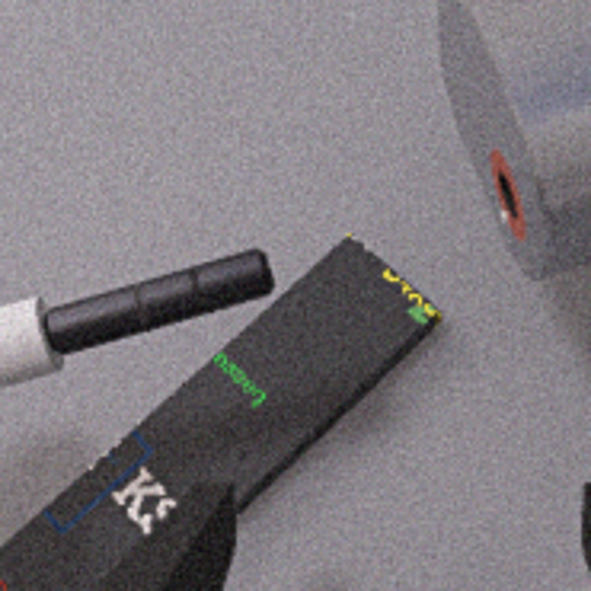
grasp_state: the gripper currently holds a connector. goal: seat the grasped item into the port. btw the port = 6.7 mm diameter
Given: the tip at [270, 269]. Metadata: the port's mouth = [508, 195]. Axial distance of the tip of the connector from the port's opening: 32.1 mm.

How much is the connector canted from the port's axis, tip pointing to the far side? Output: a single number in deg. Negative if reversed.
0
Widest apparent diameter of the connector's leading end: 35 px
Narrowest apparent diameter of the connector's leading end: 1 px
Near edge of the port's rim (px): [513, 193]
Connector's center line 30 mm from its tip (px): [49, 334]
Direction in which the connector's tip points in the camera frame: [0.95, -0.28, 0.14]
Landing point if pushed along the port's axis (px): [508, 196]
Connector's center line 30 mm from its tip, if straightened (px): [49, 333]
